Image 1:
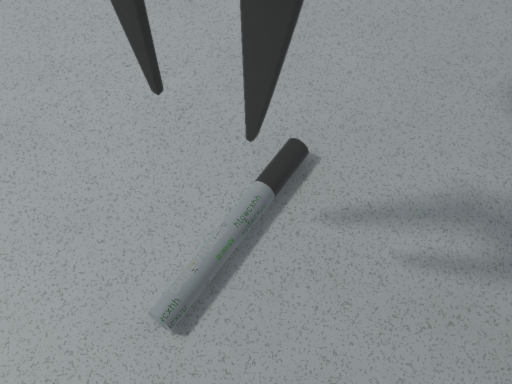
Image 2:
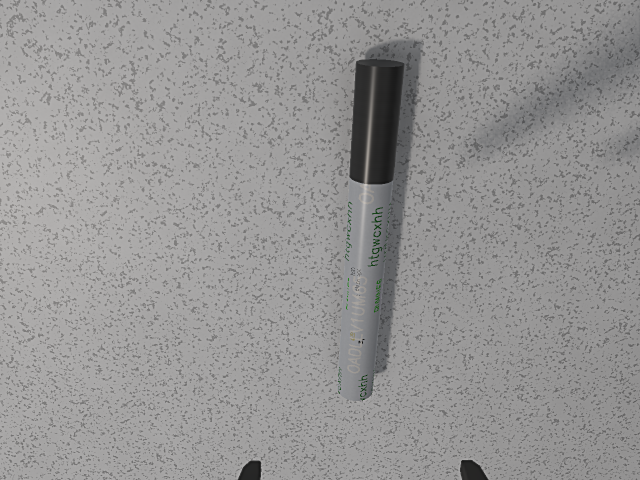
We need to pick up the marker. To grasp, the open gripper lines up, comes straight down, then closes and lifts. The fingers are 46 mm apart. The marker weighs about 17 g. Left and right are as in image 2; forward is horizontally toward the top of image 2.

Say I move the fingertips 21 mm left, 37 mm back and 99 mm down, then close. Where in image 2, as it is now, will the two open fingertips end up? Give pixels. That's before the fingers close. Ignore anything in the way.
(237, 336) and (346, 335)

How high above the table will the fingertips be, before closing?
8 mm

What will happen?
A finger hits the marker on the way in.

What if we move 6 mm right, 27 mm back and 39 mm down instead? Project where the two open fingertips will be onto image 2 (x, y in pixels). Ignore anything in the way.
(296, 426) and (441, 426)
